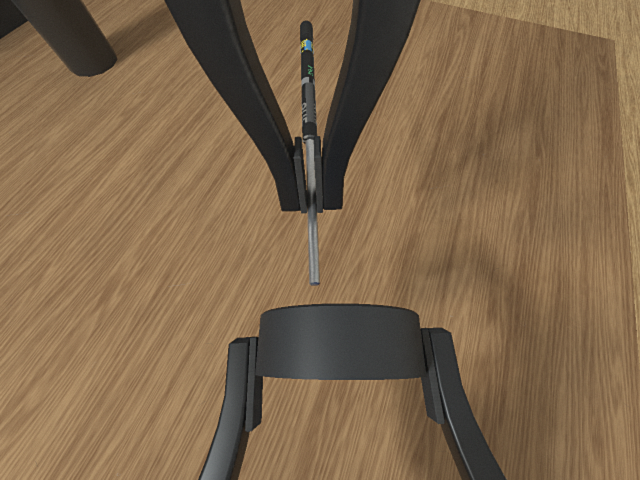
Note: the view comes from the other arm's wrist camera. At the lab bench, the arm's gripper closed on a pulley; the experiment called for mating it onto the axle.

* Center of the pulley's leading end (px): (338, 316)
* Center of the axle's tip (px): (314, 285)
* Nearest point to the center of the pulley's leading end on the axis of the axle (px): (315, 314)
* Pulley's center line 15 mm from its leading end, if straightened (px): (341, 360)
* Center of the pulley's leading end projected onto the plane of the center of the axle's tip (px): (336, 288)
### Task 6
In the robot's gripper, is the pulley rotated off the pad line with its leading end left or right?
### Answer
Right
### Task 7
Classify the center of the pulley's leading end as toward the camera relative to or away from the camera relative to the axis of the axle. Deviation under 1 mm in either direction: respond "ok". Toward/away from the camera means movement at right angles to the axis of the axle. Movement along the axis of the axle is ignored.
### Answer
Away
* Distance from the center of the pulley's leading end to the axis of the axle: 10.9 mm
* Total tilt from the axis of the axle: 2.8°
